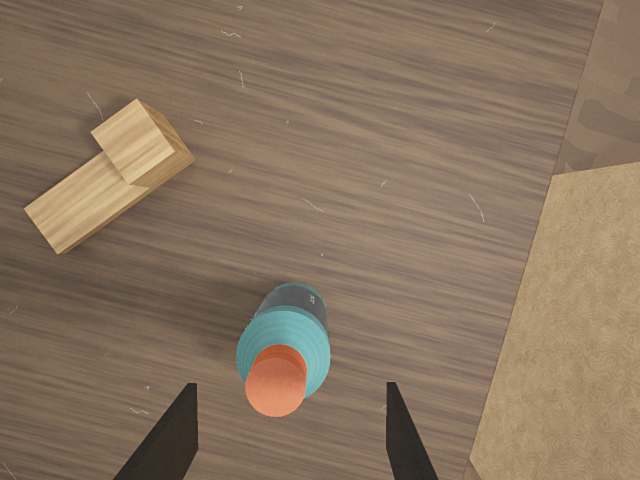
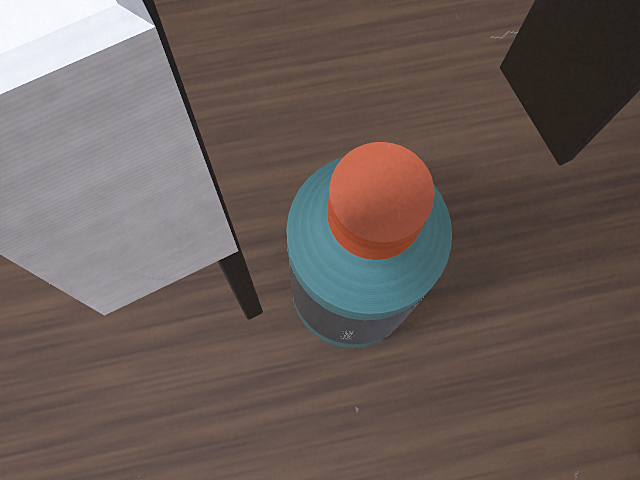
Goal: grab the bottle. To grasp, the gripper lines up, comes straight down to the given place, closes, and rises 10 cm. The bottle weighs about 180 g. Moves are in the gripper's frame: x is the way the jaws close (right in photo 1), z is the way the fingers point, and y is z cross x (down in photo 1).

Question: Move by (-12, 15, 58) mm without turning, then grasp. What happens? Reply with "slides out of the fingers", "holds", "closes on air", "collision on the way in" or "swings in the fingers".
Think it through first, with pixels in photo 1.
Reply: Open fingertips: (207, 389) and (342, 389)
Their height above the table: 137 mm
Way in: clear.
The fingers overlap it by 4 mm from their tips.
Width at the pads: 27 mm
Once gripped, the pads press on it head-on.
Weight: about 180 g
Center of mass: (288, 337), 3 mm horizontally from the middle of where it's gripped
The pads can hold that.
Answer: holds
